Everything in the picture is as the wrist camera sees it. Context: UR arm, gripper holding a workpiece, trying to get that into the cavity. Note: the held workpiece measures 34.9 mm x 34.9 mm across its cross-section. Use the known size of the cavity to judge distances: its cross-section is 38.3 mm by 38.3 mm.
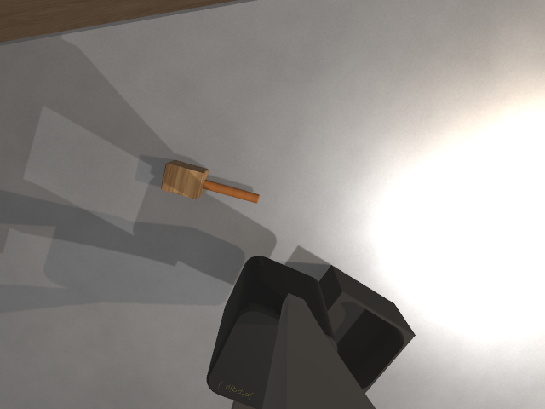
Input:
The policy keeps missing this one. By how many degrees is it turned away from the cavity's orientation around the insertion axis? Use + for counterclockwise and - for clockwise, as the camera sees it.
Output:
8°

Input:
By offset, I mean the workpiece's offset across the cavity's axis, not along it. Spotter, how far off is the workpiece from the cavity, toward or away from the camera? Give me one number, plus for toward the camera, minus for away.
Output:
+31.4 mm

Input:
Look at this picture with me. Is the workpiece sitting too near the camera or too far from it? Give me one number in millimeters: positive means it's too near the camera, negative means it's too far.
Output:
+31.4 mm

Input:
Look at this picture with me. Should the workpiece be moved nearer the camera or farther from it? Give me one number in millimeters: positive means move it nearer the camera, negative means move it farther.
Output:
-31.4 mm

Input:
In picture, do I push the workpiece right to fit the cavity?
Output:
Yes

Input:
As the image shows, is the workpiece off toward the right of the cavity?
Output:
No

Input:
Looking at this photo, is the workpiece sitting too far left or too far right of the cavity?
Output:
It's sitting too far left.
